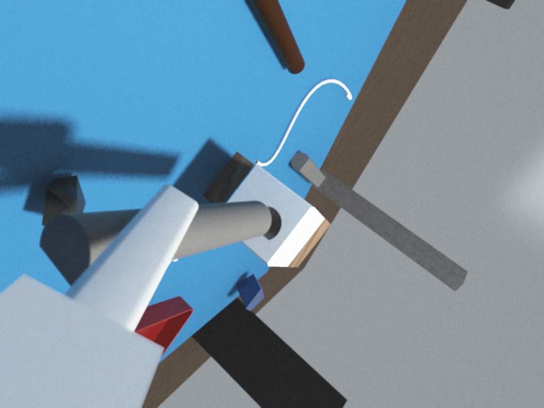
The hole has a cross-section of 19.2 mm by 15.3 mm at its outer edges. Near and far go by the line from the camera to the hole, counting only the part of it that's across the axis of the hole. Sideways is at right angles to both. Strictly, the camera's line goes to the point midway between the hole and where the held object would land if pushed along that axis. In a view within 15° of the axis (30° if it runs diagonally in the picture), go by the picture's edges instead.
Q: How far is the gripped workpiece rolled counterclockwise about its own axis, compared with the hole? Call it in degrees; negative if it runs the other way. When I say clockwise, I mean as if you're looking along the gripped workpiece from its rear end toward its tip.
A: -4
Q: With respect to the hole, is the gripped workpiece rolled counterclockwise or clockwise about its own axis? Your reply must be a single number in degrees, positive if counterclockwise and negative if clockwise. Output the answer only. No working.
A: -4
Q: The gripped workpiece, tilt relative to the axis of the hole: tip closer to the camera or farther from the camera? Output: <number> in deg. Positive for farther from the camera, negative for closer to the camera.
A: -4
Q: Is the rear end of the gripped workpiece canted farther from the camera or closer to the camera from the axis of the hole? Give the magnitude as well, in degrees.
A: Farther, 4°
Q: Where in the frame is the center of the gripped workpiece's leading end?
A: (255, 218)
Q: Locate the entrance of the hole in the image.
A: (264, 223)
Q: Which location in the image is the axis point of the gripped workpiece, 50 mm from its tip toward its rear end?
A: (196, 228)
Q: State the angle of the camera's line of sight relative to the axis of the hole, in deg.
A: 17°
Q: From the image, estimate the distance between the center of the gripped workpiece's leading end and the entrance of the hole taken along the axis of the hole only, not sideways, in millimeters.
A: 14.4 mm
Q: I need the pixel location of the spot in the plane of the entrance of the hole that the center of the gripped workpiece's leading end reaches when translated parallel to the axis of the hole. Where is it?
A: (263, 222)
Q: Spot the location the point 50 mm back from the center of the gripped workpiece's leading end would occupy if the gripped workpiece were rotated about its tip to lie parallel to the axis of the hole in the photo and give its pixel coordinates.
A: (215, 201)
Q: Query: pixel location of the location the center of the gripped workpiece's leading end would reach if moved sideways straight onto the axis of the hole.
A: (256, 219)
